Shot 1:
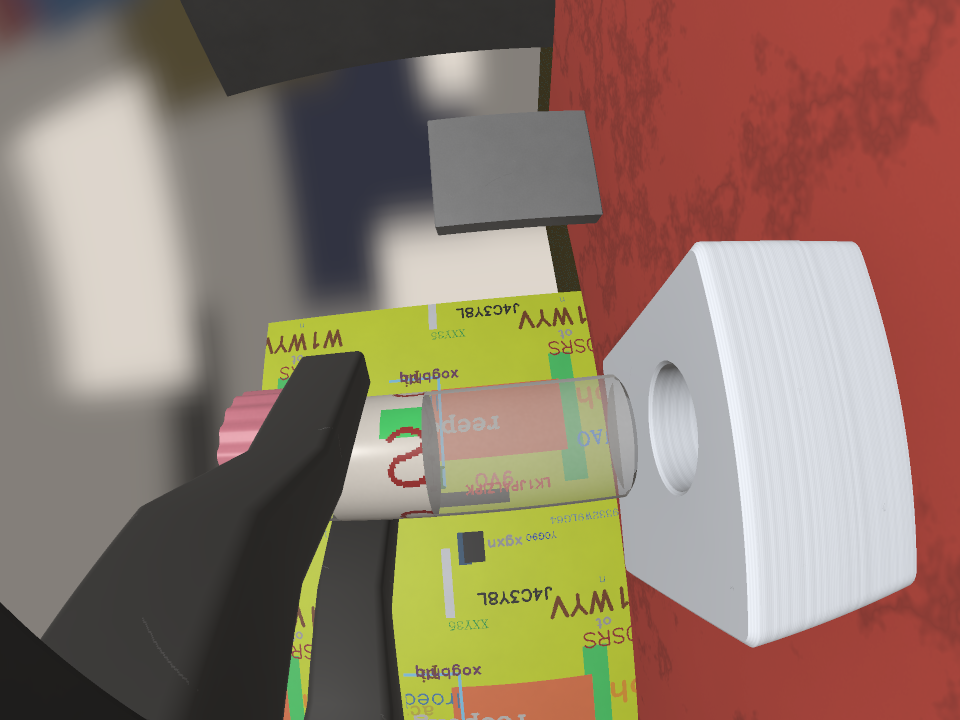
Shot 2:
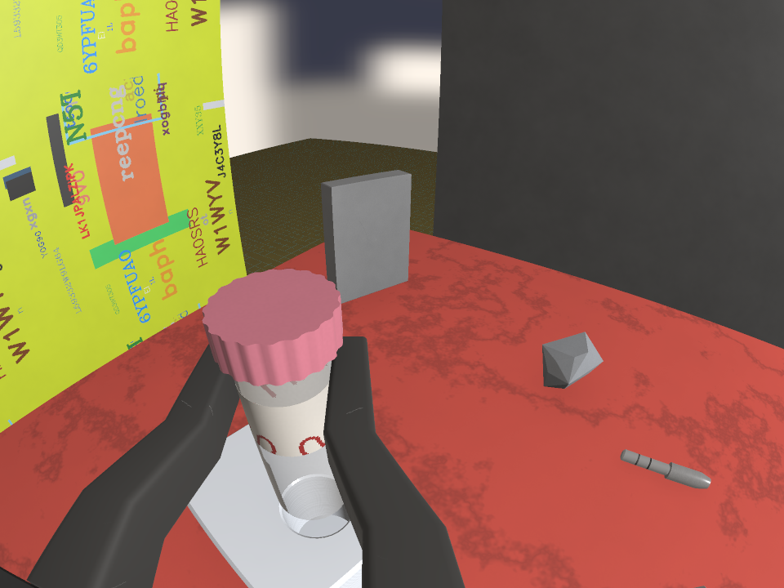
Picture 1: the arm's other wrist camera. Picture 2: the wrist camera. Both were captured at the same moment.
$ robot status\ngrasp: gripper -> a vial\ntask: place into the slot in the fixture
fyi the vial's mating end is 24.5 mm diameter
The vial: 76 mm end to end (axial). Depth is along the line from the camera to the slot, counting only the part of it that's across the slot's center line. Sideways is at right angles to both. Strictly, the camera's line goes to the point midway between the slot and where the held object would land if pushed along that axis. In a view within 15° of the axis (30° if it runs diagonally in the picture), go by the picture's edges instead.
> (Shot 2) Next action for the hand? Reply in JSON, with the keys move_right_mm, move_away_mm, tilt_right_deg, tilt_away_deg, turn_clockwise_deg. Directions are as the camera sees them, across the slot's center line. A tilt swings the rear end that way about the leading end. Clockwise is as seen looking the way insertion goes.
{"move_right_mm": 0.0, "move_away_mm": 0.1, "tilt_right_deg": 0, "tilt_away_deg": 0, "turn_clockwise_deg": 0}
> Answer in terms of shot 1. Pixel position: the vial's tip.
[621, 435]
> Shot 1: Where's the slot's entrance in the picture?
[670, 428]
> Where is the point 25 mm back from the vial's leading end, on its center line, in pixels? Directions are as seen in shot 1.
[495, 448]
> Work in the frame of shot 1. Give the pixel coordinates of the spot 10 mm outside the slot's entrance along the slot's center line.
[623, 434]
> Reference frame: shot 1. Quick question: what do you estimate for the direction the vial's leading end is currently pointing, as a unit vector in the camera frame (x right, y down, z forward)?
[1.00, -0.09, -0.01]
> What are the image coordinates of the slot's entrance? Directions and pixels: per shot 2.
[316, 504]
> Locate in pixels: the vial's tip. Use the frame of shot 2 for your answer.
[312, 490]
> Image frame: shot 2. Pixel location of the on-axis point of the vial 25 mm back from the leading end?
[301, 447]
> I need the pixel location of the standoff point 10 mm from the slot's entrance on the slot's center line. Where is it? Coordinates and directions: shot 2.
[312, 491]
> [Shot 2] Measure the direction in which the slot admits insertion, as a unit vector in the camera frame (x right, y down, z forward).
[-0.01, 0.86, 0.52]
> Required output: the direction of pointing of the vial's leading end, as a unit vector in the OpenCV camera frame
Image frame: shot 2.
[-0.01, 0.86, 0.52]
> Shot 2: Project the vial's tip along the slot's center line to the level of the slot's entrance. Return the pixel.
[316, 504]
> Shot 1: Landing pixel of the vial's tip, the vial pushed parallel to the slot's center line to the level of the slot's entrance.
[670, 428]
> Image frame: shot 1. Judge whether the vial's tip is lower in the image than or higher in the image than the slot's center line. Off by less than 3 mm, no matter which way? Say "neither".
neither
